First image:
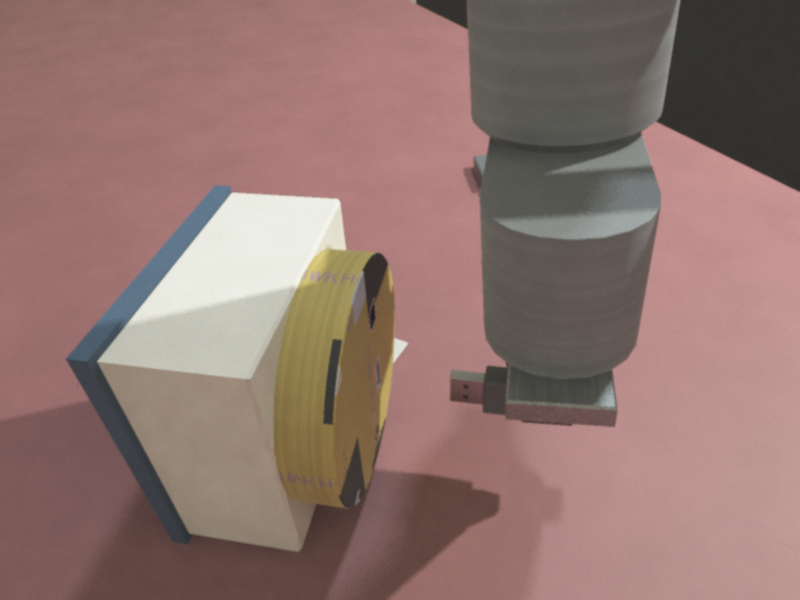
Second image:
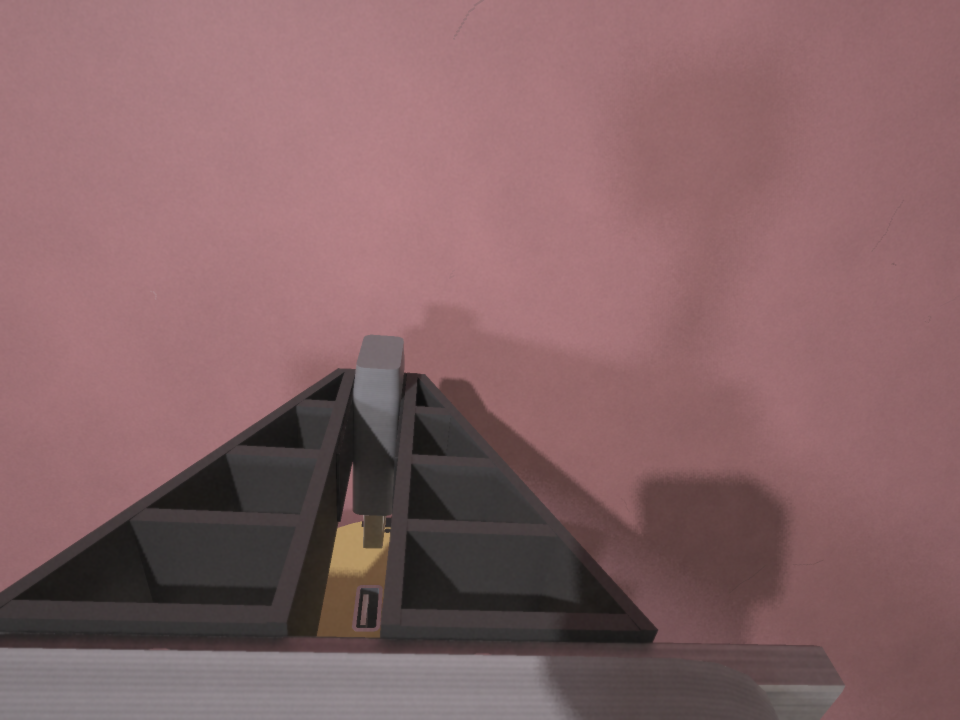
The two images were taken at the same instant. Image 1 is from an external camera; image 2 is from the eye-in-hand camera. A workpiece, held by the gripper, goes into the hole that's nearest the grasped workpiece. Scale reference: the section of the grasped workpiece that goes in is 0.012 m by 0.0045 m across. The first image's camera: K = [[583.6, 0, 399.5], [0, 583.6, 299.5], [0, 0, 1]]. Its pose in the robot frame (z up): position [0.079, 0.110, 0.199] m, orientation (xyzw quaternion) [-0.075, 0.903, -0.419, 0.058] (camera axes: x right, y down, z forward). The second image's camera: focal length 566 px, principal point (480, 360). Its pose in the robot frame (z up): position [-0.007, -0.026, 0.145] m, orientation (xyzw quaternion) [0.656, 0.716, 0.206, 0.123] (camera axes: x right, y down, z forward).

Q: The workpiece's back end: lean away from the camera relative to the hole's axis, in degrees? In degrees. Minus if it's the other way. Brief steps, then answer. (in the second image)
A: If it were straight, the workpiece would be seen about 46° from end-on
It's seen about 46° from end-on
Its back end leans 46 - 46 = 0°
Answer: 0
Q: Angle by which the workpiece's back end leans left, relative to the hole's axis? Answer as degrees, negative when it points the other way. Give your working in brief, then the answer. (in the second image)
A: Tip at (375, 530)
30 mm back along its center line: (378, 427)
If it were straight, that would be at (378, 427)
The difference has a component of 0.2 px left
At about 4.63 px/mm, that's 0.2 / 4.63 = 0.0 mm
Its back end leans asin(0.0 / 30) = 0° that way
Answer: 0
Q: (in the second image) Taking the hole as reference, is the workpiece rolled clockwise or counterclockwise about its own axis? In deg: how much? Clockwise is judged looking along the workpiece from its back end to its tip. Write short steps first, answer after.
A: Across its tip, its midline runs from (365, 530) to (384, 531)
Matched to the hole, that would run from (365, 530) to (384, 530)
So it's rolled about 2° clockwise
Answer: Clockwise, 2°
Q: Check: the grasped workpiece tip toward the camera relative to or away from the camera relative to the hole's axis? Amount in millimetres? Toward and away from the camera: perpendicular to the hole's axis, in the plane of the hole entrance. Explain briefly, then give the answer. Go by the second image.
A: The second image: tip at (375, 530), hole at (368, 607)
The first image: tip at (450, 385), hole at (378, 375)
Let g be the gap along the axis, d the offset away from the second image's camera, and s the offset to the right in the second image
s ≈ 1.2 mm
In the second image it looks 17.0 mm out along the axis: 0.64 g + 0.77 d = 17.0
In the first image it looks 26.2 mm out along the axis: 0.98 g + 0.15 d - 0.12 s = 26.2
Solving: g = 26.9 mm, d = -0.3 mm
Answer: Toward, 0.3 mm
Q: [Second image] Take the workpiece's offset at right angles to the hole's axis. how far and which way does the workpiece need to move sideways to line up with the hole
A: 1.2 mm left
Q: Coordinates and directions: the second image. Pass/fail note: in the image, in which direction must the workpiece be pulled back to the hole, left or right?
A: Left
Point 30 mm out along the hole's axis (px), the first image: (459, 384)
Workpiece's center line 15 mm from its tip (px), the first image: (492, 390)
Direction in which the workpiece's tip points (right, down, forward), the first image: [-0.98, -0.09, 0.17]
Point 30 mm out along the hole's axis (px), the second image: (370, 520)
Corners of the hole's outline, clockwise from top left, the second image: (360, 587), (379, 587), (376, 628), (355, 628)
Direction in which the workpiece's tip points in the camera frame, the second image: [-0.11, 0.89, 0.45]
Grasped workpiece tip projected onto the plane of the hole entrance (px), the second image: (372, 607)
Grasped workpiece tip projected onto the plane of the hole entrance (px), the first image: (377, 377)
